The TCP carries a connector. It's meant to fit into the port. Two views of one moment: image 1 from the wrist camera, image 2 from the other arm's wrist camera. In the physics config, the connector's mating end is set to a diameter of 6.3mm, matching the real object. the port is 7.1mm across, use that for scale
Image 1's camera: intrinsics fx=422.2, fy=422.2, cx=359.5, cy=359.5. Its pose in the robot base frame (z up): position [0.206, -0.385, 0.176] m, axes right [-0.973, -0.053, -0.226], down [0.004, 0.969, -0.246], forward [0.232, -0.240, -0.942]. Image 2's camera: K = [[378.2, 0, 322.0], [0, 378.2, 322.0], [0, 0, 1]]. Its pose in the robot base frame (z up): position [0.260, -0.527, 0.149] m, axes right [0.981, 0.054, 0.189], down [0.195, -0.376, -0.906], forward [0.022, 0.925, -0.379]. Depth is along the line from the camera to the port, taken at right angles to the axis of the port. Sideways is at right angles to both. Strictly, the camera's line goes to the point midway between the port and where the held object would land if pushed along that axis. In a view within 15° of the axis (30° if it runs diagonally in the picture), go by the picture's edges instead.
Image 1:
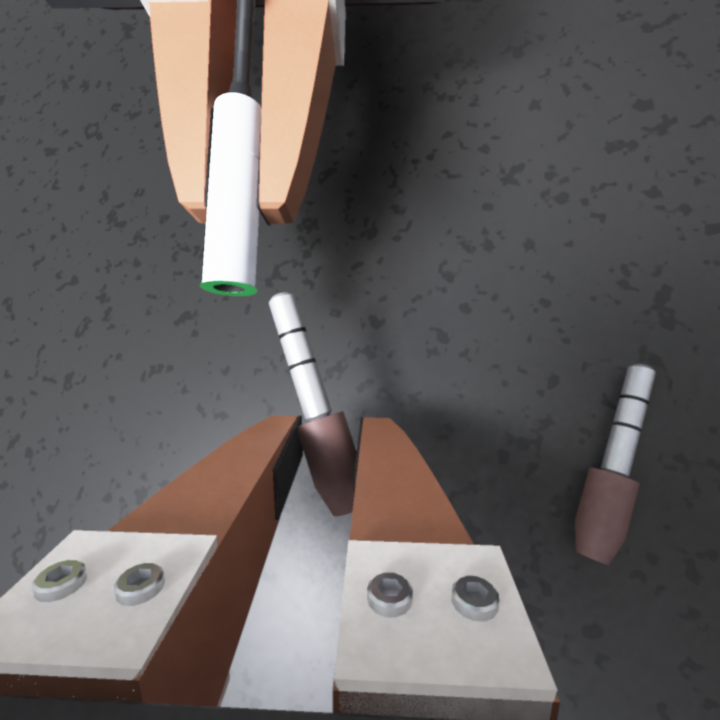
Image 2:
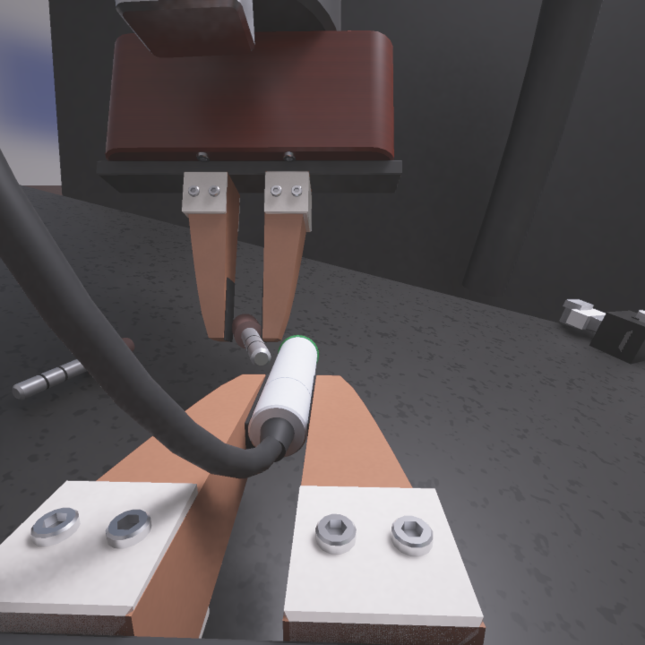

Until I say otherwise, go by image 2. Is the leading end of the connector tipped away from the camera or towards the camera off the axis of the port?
Towards

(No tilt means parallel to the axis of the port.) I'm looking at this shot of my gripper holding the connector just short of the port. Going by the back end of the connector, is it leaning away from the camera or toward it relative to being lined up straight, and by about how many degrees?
Away from the camera, 9°

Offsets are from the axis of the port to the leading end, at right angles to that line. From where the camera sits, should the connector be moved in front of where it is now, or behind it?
in front

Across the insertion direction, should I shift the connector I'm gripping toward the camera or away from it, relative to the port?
I should shift it toward the camera.

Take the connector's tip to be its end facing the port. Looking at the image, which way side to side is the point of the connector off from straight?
Right

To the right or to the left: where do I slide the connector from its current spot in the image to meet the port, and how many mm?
To the right, 10.2 mm

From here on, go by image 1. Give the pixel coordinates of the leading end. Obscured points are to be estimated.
(280, 295)

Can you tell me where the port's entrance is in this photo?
(229, 288)

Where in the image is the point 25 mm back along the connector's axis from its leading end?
(313, 397)

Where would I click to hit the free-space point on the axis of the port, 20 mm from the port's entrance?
(223, 374)

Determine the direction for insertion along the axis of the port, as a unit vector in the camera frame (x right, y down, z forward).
[0.02, -0.99, 0.12]

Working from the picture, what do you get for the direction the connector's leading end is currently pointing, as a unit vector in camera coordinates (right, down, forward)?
[-0.31, -0.94, 0.10]

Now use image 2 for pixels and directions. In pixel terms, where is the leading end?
(261, 358)

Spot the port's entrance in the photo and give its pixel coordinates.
(298, 354)

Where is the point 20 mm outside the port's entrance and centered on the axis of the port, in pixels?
(303, 336)

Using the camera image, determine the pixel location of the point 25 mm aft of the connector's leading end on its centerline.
(250, 338)

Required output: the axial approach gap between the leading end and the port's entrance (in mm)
1.1

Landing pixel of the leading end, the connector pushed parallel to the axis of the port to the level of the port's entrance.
(260, 360)

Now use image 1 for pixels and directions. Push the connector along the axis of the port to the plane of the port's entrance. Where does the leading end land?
(281, 291)
